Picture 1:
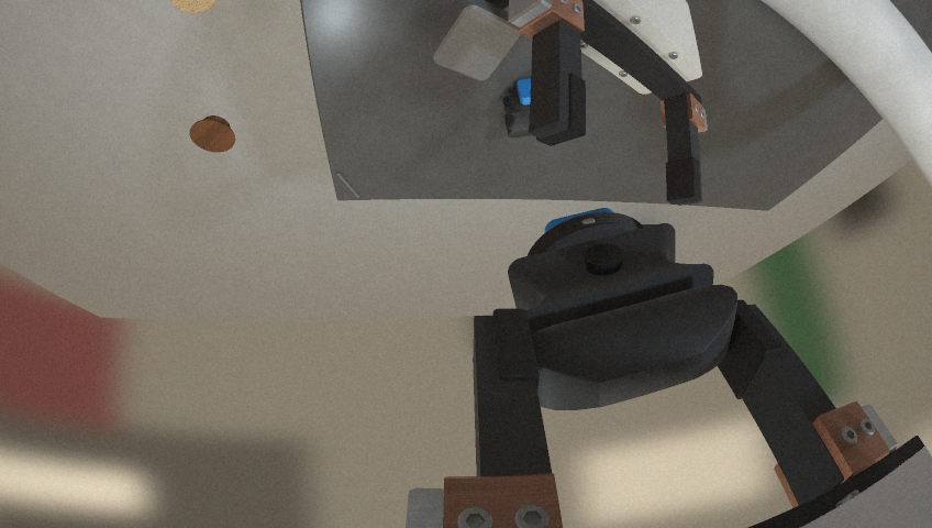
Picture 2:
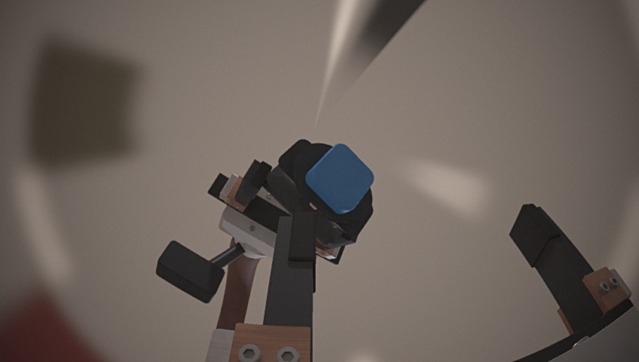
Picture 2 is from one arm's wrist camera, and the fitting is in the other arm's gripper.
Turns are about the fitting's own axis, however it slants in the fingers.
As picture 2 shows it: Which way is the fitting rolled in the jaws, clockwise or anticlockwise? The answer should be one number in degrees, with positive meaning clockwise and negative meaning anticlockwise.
15
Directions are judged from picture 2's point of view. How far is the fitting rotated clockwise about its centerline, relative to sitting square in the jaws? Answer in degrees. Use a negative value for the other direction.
15
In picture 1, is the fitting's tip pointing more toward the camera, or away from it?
Away
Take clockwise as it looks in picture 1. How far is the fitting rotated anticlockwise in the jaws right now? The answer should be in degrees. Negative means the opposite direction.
15
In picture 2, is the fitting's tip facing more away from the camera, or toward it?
Toward
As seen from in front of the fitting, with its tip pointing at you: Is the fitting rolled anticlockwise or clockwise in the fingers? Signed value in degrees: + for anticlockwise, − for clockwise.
-15
